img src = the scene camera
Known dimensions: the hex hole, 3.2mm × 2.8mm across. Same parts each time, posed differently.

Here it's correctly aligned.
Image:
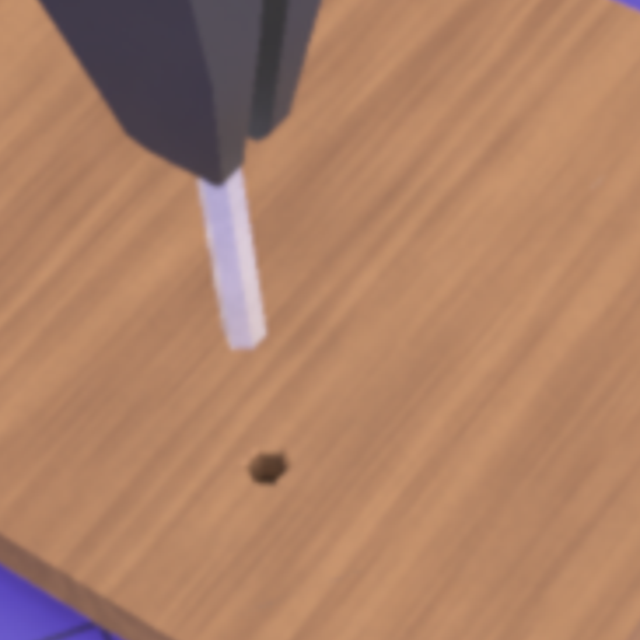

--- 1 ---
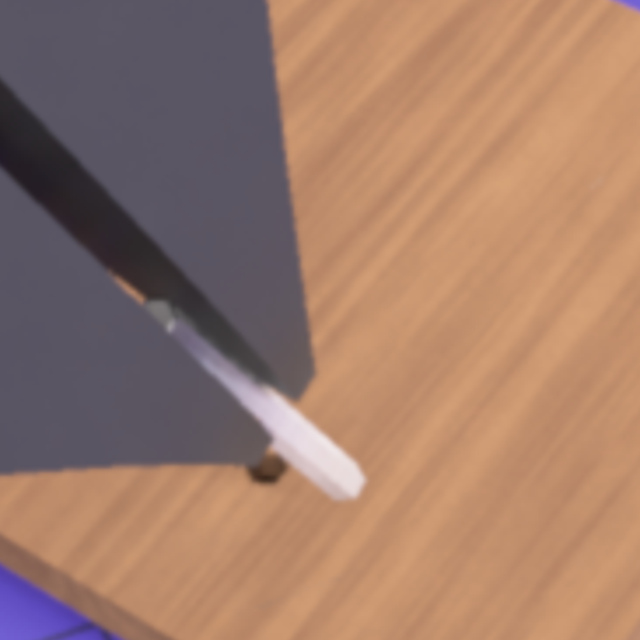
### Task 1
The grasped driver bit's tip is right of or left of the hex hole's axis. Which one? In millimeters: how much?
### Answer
right, 6 mm
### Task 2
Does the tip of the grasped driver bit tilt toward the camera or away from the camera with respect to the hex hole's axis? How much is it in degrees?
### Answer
away, 16 degrees
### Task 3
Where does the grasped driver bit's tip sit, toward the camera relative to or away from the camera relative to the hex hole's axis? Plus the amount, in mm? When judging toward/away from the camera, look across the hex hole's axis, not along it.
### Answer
toward, 5 mm
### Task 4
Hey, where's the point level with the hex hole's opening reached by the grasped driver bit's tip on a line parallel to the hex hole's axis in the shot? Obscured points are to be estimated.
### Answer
(349, 504)

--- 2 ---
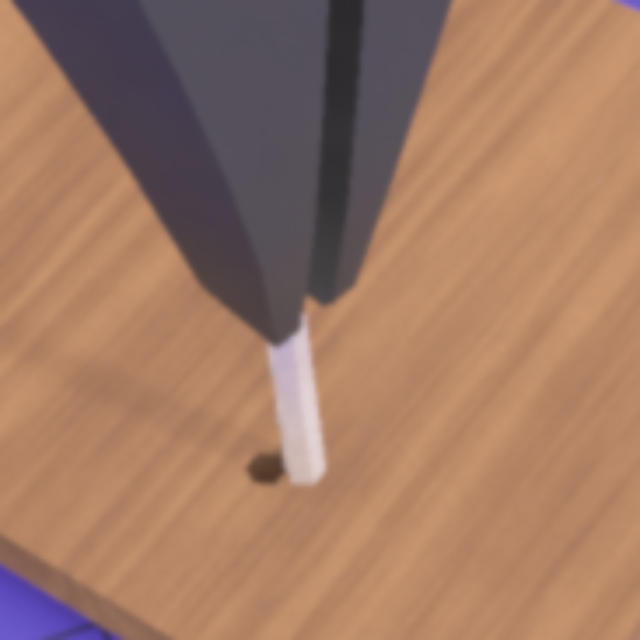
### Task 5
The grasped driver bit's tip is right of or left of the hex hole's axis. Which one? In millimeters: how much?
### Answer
right, 3 mm
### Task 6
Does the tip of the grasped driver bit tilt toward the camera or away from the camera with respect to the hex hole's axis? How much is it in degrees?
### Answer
0 degrees
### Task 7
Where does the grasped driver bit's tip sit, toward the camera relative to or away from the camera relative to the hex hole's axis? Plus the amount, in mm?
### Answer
toward, 2 mm
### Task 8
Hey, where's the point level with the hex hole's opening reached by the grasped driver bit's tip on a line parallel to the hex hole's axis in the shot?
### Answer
(306, 476)

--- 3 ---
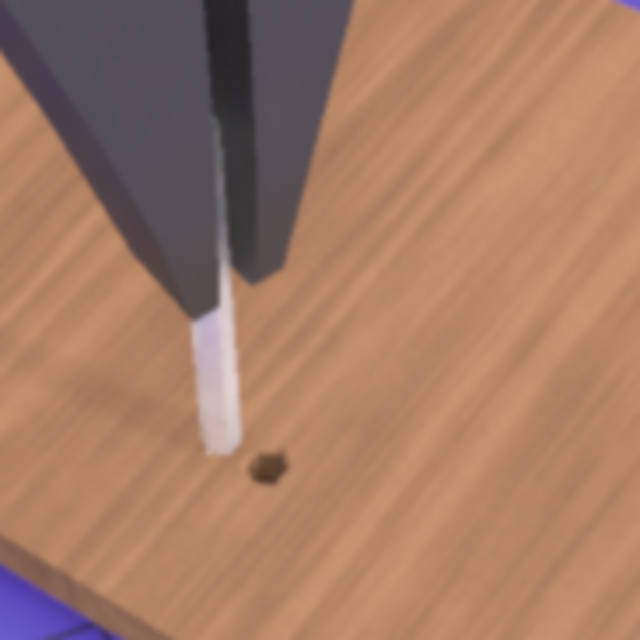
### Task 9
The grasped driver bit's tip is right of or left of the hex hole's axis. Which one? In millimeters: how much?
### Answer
left, 3 mm
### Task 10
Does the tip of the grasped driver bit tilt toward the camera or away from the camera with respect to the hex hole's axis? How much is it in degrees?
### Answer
away, 3 degrees
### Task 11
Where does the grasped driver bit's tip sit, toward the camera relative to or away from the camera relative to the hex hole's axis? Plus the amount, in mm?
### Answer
away, 2 mm
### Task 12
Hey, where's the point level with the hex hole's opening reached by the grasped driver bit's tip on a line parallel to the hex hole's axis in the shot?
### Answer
(223, 449)

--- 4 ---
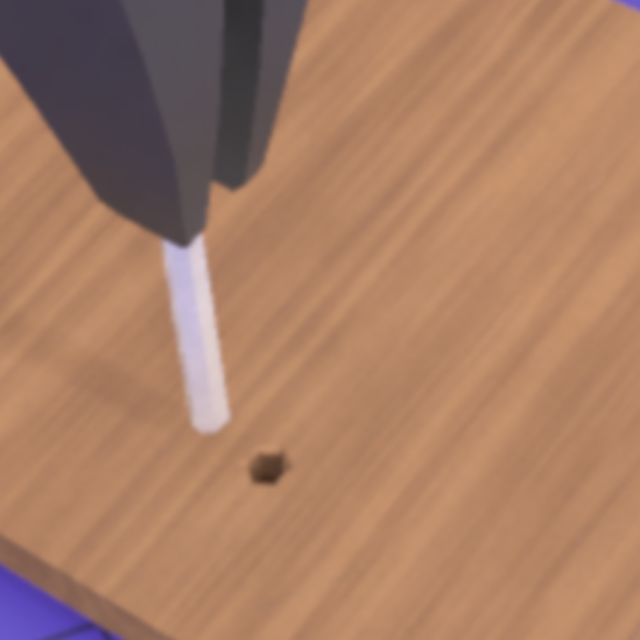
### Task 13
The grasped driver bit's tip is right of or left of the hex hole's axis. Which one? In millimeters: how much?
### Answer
left, 4 mm
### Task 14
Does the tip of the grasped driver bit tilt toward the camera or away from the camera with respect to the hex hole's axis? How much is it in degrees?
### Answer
toward, 10 degrees
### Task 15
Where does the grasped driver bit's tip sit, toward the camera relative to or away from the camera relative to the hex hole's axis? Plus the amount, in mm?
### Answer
away, 3 mm
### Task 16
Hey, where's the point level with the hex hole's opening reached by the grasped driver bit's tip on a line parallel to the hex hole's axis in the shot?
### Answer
(213, 437)

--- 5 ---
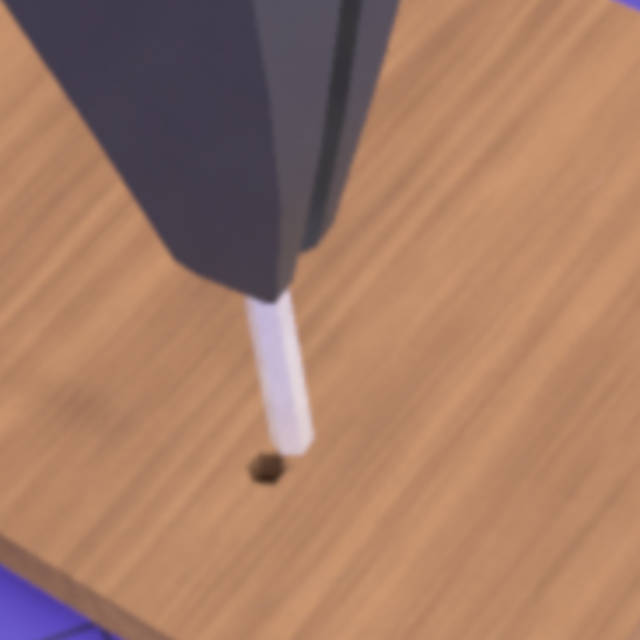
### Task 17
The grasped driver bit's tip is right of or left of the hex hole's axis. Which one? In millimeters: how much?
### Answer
right, 2 mm
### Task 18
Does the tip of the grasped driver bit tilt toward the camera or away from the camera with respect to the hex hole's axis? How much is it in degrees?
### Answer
toward, 1 degree
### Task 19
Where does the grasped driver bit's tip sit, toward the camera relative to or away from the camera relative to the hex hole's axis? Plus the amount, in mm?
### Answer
toward, 5 mm
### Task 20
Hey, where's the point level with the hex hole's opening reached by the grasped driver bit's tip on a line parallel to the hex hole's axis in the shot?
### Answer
(303, 511)
